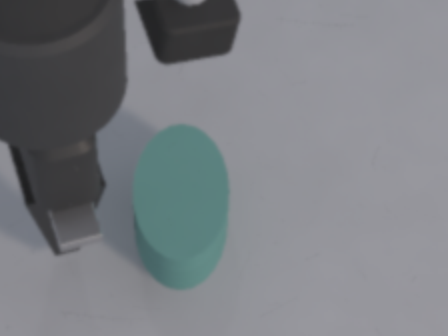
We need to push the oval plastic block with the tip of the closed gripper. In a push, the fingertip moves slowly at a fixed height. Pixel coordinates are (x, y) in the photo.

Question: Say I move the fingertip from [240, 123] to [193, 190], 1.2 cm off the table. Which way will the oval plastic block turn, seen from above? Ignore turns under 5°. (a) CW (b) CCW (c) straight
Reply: c
